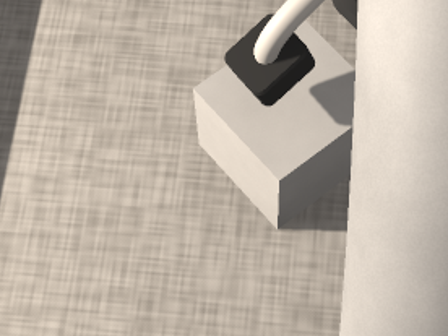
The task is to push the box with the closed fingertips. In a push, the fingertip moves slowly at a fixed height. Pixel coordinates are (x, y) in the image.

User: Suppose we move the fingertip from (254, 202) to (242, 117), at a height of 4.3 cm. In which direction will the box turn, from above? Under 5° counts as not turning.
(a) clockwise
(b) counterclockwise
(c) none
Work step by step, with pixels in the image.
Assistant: In the image, it goes mostly up.
The center of mass is at (288, 123). Projected to the push's height, it's at (288, 115).
The push's line passes left of the center of mass.
Pushing up, left of the center of mass, turns it clockwise.
Answer: a
